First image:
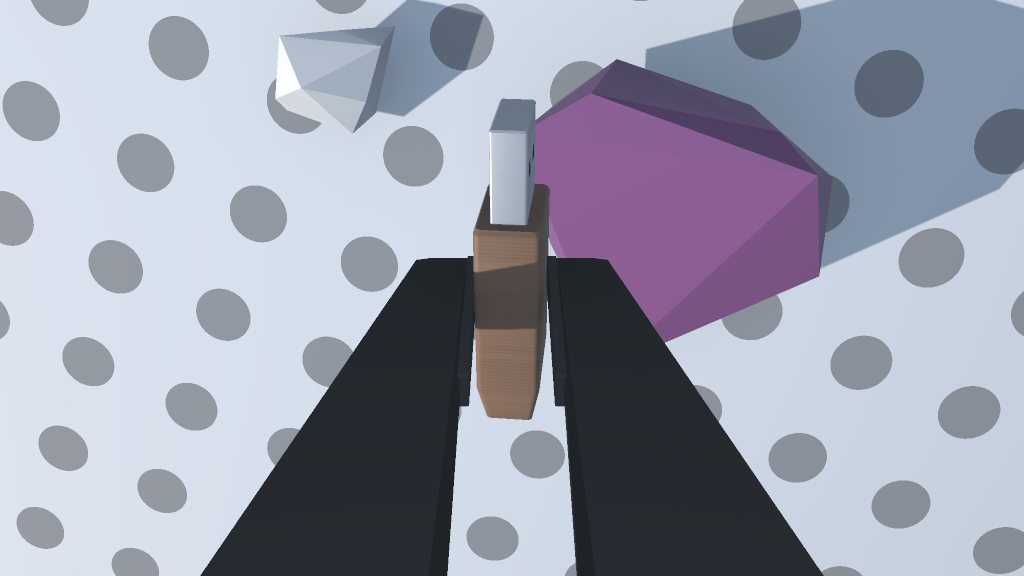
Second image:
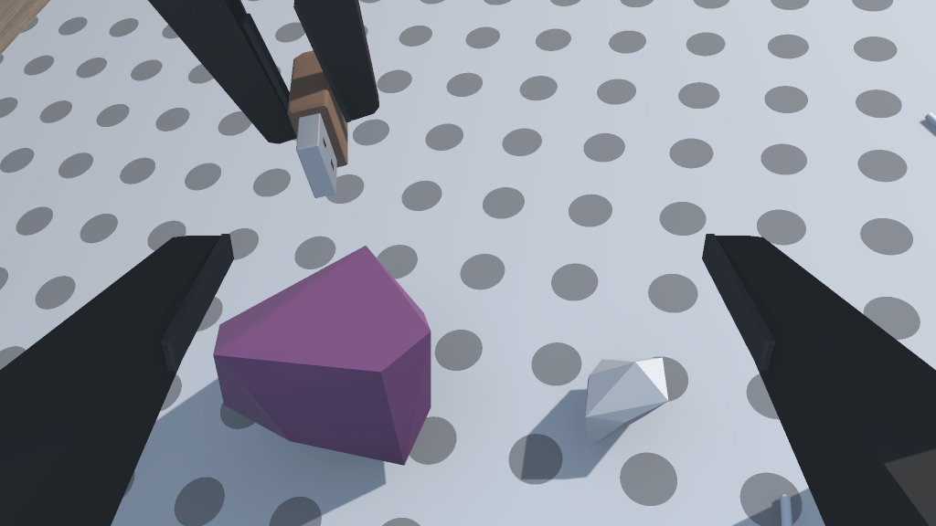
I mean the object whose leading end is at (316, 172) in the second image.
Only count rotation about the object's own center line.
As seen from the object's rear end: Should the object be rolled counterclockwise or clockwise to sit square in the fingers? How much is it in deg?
5.8° clockwise
